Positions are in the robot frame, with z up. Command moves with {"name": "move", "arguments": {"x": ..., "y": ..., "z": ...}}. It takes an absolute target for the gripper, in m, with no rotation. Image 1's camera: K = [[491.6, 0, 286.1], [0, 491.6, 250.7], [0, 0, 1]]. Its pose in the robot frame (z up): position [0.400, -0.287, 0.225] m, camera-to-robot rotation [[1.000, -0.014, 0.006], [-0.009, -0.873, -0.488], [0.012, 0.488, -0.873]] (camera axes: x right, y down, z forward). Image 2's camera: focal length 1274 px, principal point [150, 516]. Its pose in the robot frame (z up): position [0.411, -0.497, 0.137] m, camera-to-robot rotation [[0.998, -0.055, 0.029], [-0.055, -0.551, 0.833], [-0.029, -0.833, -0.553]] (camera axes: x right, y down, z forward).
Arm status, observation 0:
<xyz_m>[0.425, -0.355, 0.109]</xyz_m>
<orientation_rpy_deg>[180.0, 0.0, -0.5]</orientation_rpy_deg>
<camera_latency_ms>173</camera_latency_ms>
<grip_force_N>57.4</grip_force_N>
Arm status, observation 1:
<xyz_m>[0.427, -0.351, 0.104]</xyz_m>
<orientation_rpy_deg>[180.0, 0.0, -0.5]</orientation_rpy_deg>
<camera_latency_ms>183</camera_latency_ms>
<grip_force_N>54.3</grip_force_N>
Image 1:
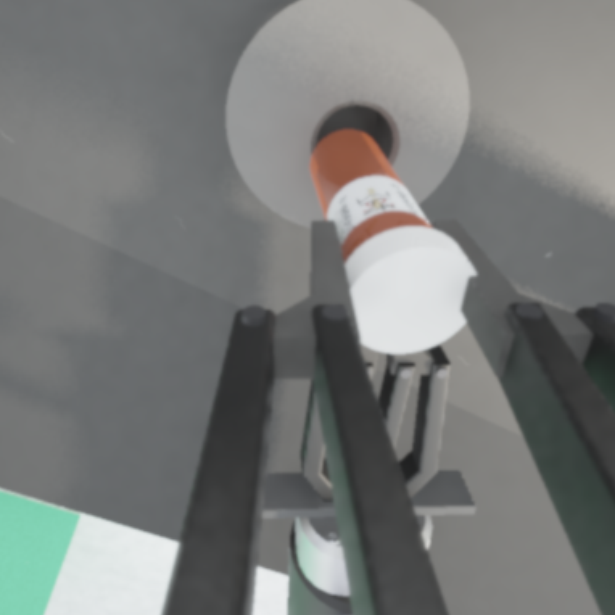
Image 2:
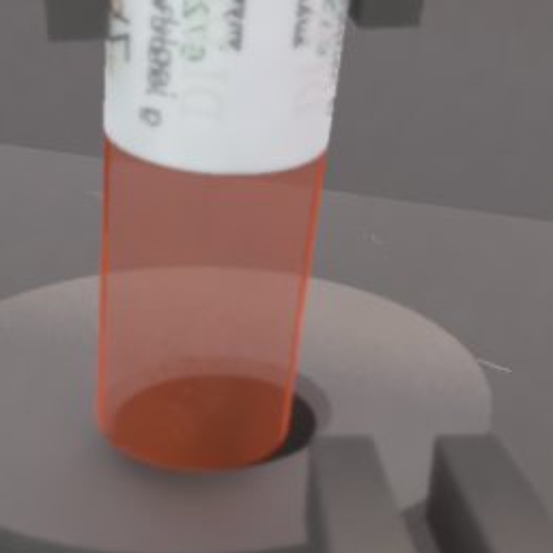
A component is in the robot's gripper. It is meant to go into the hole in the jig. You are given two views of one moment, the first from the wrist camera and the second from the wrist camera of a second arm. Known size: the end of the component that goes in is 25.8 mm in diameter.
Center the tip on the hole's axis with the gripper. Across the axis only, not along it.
{"name": "move", "arguments": {"x": 0.431, "y": -0.345, "z": 0.104}}
